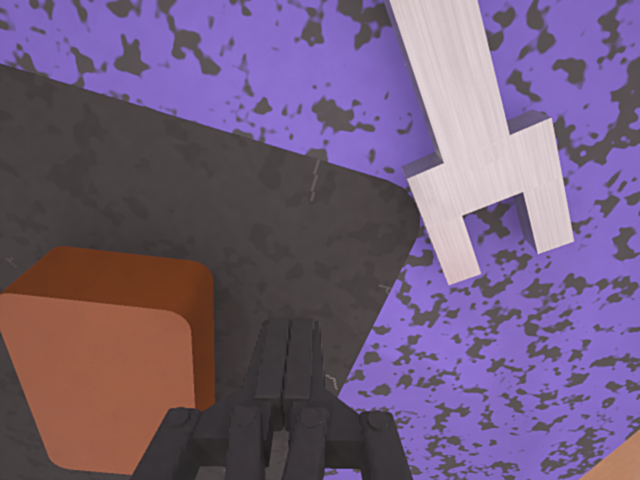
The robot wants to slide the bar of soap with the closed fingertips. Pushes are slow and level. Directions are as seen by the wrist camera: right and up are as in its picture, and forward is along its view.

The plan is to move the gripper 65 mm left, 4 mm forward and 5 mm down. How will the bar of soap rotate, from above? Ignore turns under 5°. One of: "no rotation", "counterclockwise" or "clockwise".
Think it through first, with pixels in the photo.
The push goes from (291, 333) to (94, 347).
In the photo, it goes mostly left.
The center of mass is at (127, 372). Projected to the push's height, it's at (125, 376).
The push's line passes above the center of mass.
Pushing left, above the center of mass, turns it counterclockwise.
Answer: counterclockwise

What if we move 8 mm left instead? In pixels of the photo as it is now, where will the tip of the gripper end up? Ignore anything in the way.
(265, 333)
